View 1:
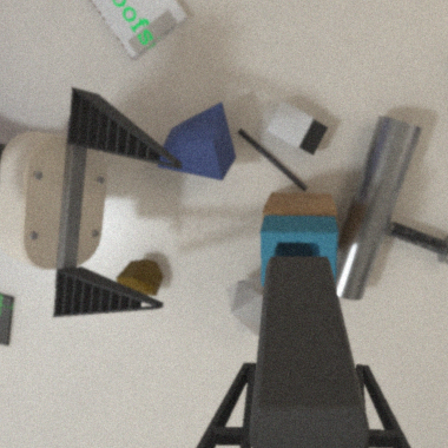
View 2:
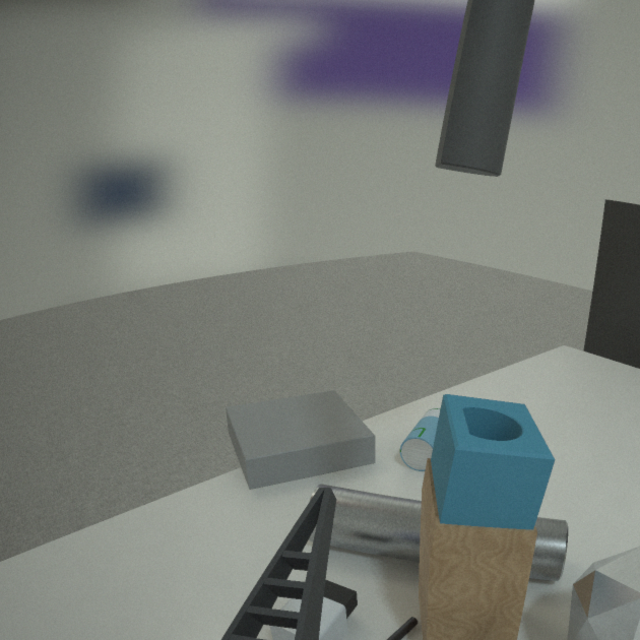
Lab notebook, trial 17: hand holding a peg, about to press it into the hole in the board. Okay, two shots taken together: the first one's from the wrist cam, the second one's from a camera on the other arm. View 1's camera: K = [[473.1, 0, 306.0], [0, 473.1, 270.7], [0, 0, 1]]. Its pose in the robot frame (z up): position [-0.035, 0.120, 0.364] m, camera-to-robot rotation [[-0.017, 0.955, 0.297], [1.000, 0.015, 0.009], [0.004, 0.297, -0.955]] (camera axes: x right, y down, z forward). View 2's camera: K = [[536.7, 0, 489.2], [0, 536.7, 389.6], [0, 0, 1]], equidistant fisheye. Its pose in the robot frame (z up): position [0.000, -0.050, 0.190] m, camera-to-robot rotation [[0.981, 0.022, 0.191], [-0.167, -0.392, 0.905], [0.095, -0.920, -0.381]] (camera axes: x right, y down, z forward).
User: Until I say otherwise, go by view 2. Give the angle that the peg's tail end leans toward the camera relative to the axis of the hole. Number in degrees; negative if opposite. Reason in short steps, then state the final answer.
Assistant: If it were straight, the peg would be seen about 92° from end-on
It's seen about 94° from end-on
Its tail end leans 94 - 92 = 2° away from the camera, so its leading end points toward the camera
Answer: -2

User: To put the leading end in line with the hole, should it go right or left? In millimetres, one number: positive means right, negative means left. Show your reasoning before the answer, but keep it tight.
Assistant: Leading end at (460, 169), hole at (487, 422)
Gap along the axis ≈ 82.8 mm
Pushed straight in, it lands at (413, 411)
Its miss has a component of 74.0 px left
Scale that way ≈ 2.85 px/mm
Offset = 74.0 / 2.85 = 26.0 mm
Answer: 26.0

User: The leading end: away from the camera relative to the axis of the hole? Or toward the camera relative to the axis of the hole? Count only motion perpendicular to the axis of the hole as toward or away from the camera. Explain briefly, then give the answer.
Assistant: View 2: leading end at (460, 169), hole at (487, 422)
View 1: leading end at (298, 273), hole at (297, 255)
Let g be the gap along the axis, d the offset away from view 2's camera, and s the offset to the right in view 2
s ≈ -25.9 mm
In view 2 it looks 73.3 mm out along the axis: 0.91 g + 0.41 d + 0.03 s = 73.3
In view 1 it looks 0.8 mm across the axis (right is positive): 0.99 d - 0.16 s = 0.8
Solving: g = 82.9 mm, d = -3.4 mm
Answer: Toward

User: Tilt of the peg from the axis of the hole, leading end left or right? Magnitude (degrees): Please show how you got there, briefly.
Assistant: Leading end at (460, 169)
50 mm back along its center line: (489, 21)
If it were straight, that would be at (494, 20)
The difference has a component of 5.1 px left
At about 3.22 px/mm, that's 5.1 / 3.22 = 1.6 mm
Its tail end leans asin(1.6 / 50) = 2° that way, so its leading end points right
Answer: 2° right

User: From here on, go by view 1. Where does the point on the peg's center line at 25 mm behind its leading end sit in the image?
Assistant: (300, 302)

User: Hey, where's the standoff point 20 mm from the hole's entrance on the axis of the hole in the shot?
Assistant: (296, 269)

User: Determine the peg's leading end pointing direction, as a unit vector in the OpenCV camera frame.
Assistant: [-0.04, -0.38, 0.92]

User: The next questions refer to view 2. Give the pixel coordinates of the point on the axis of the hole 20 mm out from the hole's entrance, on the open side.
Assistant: (499, 370)

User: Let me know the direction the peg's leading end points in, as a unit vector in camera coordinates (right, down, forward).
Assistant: [-0.18, 0.93, 0.33]

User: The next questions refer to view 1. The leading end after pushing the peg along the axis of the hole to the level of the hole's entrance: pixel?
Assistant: (300, 210)

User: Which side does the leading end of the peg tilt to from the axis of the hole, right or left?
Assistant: Left

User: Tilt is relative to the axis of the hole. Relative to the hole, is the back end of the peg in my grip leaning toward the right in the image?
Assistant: Yes

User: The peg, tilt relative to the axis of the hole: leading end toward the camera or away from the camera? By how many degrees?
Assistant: 1° away

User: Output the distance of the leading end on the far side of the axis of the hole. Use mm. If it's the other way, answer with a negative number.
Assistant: -26.1

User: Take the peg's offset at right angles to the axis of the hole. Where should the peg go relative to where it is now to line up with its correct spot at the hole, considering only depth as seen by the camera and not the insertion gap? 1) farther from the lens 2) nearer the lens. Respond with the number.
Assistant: 1
